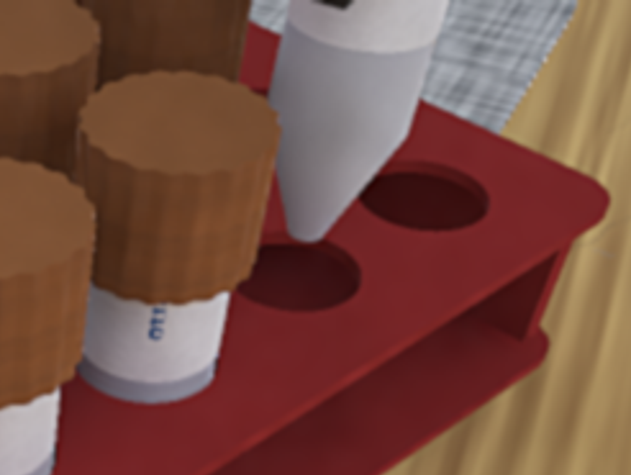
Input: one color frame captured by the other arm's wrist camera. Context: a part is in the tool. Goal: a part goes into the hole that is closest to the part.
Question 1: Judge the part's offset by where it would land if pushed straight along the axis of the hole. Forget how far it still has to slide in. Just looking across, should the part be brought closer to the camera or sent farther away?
closer
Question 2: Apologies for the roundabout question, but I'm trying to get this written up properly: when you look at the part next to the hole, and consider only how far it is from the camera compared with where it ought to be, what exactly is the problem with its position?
It's too far from the camera
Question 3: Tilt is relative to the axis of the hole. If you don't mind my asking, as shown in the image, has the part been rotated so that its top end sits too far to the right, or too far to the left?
Its top end sits 2° too far to the right.
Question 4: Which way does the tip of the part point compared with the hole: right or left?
Left
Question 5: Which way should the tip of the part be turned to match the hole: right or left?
Right
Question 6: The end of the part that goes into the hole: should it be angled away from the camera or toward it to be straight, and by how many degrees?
Away from the camera, 4°
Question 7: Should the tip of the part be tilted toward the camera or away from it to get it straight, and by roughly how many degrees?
Away from the camera, 4°
